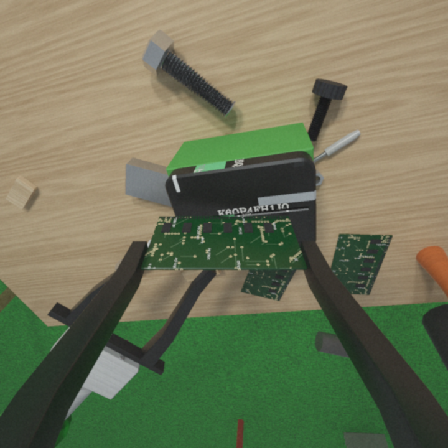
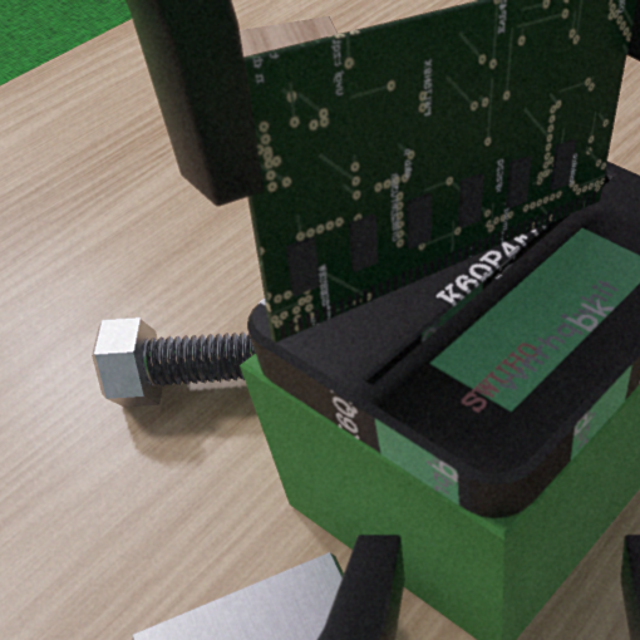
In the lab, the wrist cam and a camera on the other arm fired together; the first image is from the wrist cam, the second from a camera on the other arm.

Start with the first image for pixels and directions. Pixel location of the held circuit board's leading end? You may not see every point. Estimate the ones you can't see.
(224, 217)
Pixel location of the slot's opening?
(242, 214)
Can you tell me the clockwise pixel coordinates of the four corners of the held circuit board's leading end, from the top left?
(162, 216), (285, 216), (284, 217), (163, 217)
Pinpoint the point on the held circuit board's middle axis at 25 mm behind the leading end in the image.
(224, 237)
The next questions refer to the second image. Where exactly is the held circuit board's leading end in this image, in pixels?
(455, 262)
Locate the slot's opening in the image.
(503, 265)
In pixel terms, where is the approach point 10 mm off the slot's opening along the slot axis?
(504, 231)
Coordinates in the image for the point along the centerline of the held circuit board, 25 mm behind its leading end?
(459, 159)
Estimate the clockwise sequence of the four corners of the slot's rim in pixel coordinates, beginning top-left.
(372, 372), (603, 175), (609, 178), (379, 377)
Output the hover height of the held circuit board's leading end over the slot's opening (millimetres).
7.2
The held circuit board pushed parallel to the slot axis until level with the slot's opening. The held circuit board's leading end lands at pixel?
(456, 286)
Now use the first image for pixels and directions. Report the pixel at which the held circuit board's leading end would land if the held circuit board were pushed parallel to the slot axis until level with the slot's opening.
(225, 211)
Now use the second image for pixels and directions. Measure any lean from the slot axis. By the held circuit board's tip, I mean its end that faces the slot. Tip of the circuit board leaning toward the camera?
Yes
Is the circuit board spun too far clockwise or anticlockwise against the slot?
clockwise
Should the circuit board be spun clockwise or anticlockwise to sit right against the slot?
anticlockwise
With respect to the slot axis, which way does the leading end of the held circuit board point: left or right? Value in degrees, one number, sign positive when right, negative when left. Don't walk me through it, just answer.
-4
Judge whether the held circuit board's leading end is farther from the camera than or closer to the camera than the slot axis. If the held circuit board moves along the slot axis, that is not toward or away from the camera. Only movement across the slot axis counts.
closer
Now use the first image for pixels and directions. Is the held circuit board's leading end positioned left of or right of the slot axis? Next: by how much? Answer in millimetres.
13.7 mm left
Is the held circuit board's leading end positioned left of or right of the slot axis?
left
